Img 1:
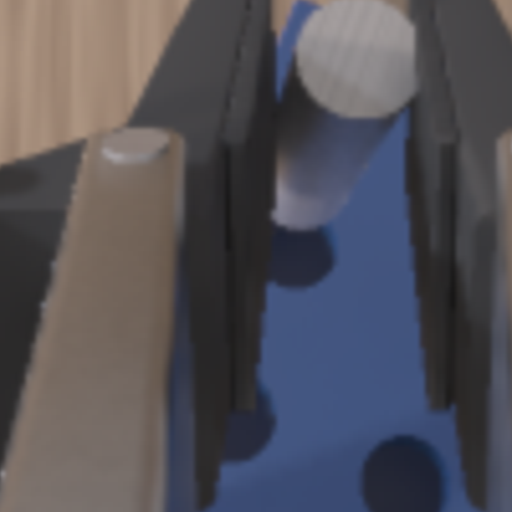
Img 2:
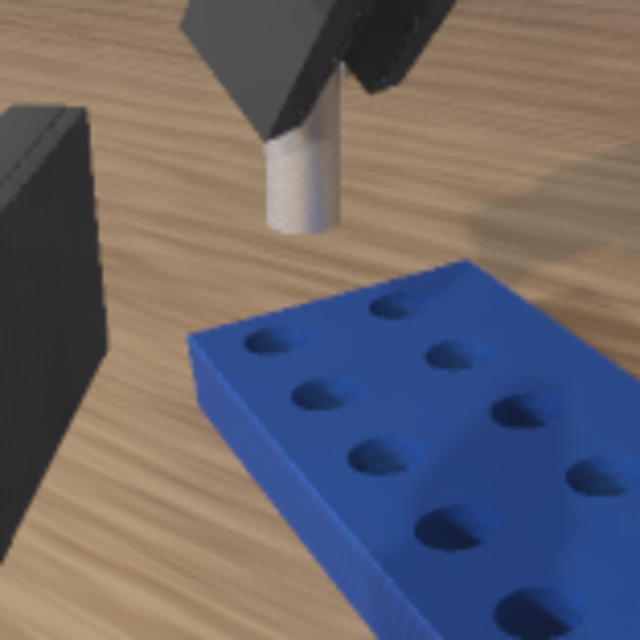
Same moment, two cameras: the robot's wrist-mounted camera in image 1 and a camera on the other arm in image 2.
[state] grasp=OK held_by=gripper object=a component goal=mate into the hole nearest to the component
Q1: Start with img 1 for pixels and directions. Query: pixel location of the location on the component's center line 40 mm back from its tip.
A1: (352, 74)

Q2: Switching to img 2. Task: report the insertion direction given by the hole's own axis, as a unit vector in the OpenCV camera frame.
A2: [0.08, 0.95, 0.31]

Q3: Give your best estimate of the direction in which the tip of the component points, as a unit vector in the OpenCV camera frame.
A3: [-0.03, 0.96, 0.27]

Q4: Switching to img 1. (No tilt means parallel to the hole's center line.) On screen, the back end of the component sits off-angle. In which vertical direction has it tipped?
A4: Down

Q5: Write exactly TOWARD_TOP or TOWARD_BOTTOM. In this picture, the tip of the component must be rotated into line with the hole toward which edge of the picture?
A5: TOWARD_BOTTOM

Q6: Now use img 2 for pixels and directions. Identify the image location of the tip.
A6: (303, 221)

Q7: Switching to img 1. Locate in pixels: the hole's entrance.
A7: (295, 246)

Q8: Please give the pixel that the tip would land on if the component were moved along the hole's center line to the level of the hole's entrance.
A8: (295, 247)

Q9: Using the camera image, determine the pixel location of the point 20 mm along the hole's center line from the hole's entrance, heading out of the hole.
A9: (299, 205)

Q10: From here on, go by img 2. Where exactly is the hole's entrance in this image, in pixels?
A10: (326, 393)

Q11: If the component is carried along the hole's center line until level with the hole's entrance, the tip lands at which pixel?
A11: (327, 393)

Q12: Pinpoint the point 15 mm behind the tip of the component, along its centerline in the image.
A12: (302, 131)

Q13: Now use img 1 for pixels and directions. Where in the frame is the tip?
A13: (301, 180)

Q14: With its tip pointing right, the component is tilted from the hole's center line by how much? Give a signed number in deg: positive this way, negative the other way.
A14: -5.6
